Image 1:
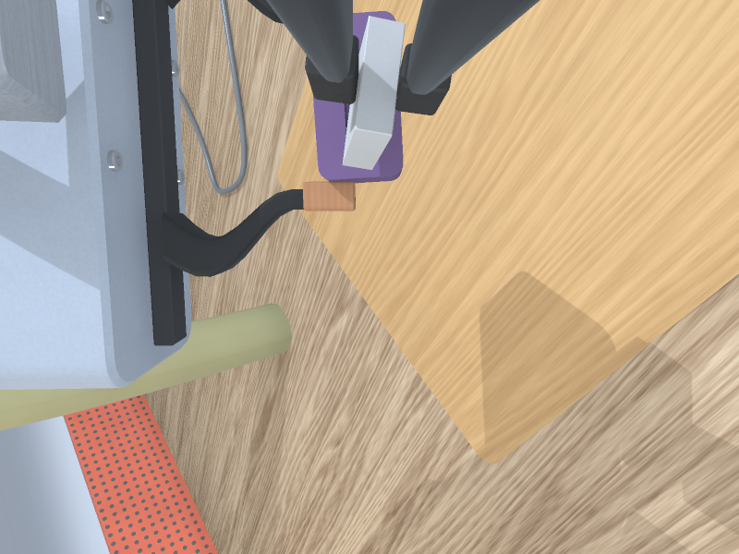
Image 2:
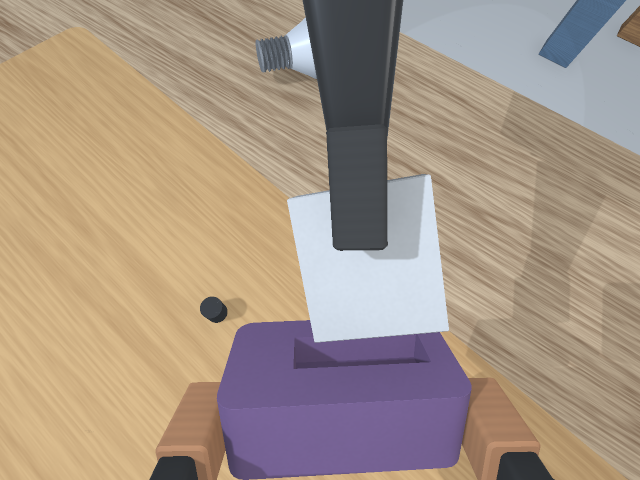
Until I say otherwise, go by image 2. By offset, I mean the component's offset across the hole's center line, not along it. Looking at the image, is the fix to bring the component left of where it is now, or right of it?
The fix is to bring it left.
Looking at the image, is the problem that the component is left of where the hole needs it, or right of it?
It's right of it.
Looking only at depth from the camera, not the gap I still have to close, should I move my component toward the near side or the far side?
Toward the near side.
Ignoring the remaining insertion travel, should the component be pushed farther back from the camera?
No.
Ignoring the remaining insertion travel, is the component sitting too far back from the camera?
Yes.
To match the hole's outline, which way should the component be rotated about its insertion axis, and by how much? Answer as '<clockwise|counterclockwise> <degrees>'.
counterclockwise 11
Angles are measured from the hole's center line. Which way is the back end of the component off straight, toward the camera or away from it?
Away from the camera, by 9°.
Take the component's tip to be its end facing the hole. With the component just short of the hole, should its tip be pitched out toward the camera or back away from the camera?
Back away from the camera
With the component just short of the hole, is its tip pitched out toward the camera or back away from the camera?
Out toward the camera
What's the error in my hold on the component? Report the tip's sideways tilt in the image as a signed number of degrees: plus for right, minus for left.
10°
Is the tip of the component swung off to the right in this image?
Yes.
